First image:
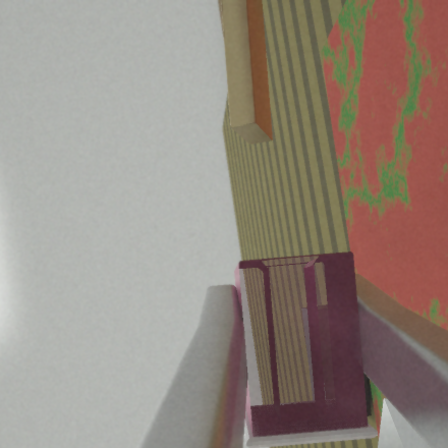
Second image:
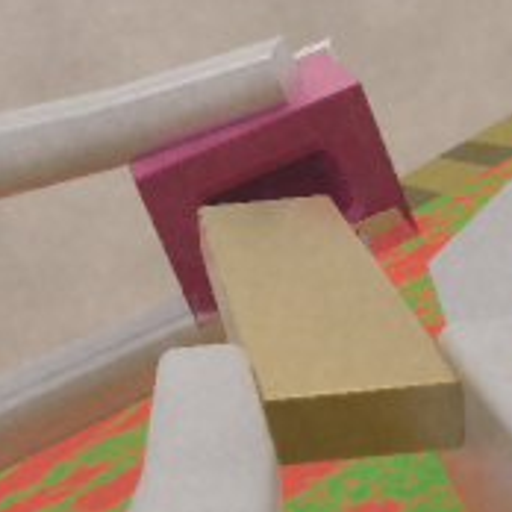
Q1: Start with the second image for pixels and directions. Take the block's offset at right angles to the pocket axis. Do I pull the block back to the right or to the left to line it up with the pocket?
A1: right
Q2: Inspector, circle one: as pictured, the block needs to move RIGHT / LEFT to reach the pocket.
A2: Right
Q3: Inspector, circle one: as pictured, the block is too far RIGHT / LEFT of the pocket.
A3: Left
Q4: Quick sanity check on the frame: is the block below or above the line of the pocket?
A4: Above
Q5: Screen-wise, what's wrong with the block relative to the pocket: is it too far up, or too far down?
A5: It's too far up on the screen.
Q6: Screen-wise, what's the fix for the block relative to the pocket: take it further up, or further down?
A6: Take it further down on the screen.
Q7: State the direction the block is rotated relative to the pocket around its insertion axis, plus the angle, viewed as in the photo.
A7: clockwise, 18°
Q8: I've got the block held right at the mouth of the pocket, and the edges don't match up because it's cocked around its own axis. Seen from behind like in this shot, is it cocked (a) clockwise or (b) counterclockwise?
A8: a
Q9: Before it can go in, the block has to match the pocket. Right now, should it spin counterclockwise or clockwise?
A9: counterclockwise
